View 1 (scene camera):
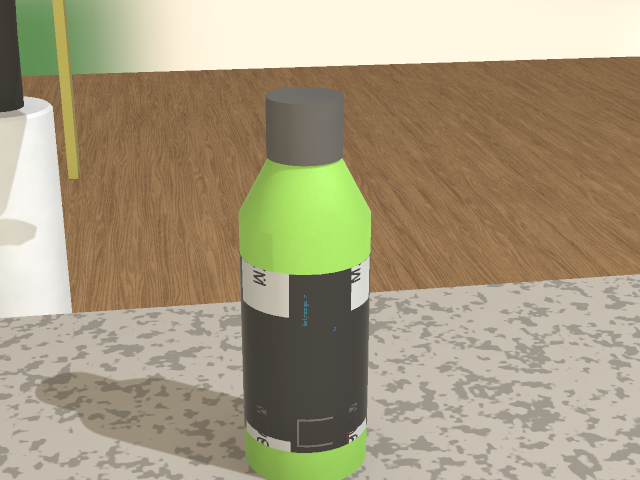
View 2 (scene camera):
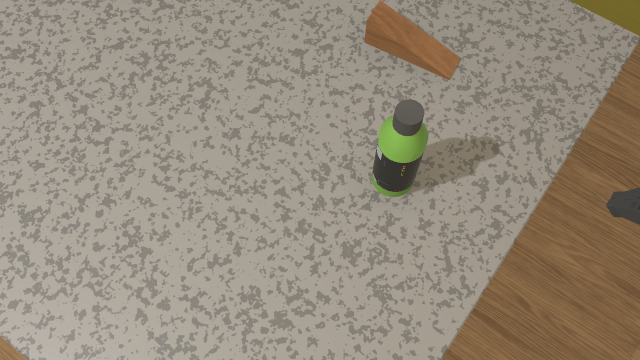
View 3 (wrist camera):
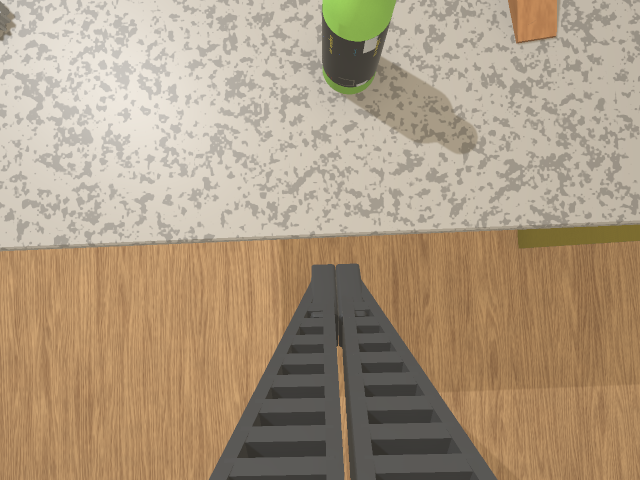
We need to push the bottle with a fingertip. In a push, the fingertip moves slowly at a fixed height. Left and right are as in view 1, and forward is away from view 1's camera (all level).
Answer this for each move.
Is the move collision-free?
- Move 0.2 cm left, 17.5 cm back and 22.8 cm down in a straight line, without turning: No
